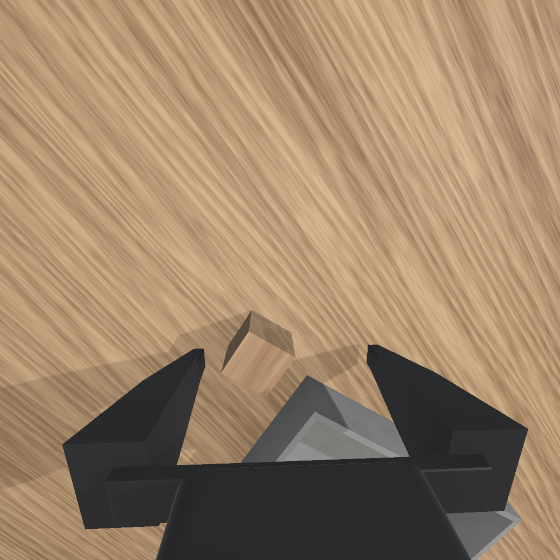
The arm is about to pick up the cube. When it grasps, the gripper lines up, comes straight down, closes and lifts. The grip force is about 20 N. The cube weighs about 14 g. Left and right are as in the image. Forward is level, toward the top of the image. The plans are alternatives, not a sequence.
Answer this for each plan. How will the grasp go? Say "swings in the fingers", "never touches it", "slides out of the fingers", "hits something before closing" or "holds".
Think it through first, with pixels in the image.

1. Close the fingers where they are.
Open fingertips: (204, 357) and (367, 353)
Their height above the table: 0.5 cm
Way in: clear.
The fingers overlap it by 2.4 cm from their tips.
Width at the pads: 3.3 cm
Once gripped, the pads press on it about 10° from head-on.
Weight: about 14 g
Center of mass: (258, 351), 0.9 cm horizontally from the middle of where it's gripped
The pads can hold that.
Answer: holds

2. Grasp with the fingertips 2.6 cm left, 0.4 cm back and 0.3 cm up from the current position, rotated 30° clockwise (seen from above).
Open fingertips: (166, 328) and (313, 397)
Their height above the table: 0.8 cm
Way in: a finger hits the tray at (324, 423).
Answer: hits something before closing
